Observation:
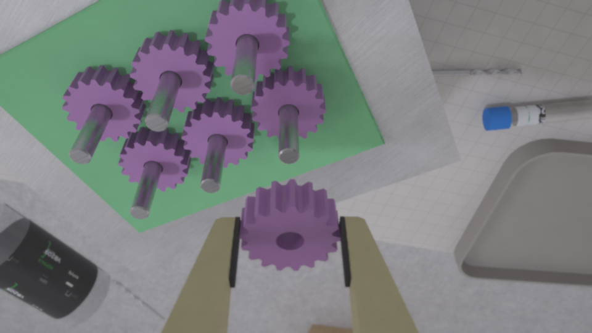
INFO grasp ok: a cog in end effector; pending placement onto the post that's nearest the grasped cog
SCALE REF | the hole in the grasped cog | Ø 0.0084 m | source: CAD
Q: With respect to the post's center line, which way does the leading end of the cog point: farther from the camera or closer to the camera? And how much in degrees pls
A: 0 degrees
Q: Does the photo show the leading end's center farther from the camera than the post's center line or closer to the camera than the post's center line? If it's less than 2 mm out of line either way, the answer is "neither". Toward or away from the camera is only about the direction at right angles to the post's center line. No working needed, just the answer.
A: neither
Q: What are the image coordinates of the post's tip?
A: (289, 157)
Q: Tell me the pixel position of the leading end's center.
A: (289, 213)
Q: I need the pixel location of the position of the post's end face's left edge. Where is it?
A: (279, 157)
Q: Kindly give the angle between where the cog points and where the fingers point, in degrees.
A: 1
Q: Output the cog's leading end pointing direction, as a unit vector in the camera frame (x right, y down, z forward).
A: [-0.02, -0.67, 0.74]
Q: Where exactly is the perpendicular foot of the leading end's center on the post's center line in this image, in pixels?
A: (289, 214)
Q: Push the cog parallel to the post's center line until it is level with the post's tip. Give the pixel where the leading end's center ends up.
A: (289, 156)
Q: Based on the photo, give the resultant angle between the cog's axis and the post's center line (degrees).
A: 0
